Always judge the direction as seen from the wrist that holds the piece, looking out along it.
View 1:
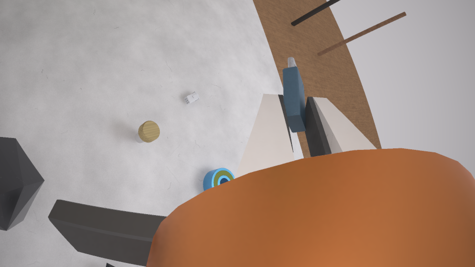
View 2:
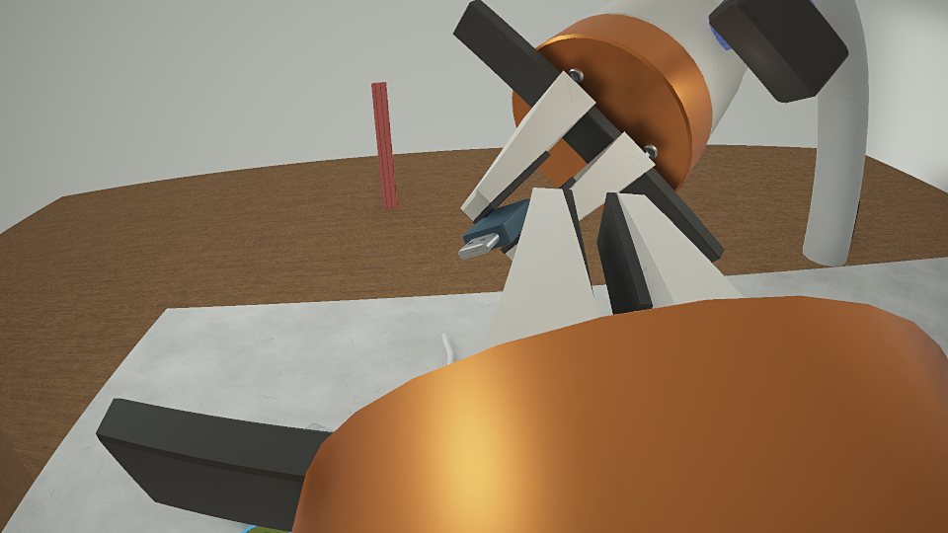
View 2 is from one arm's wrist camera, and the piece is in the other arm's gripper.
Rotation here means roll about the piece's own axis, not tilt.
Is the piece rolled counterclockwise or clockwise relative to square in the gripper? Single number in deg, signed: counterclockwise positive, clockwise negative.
24

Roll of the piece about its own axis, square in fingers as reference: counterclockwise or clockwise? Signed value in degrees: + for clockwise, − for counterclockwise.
-24
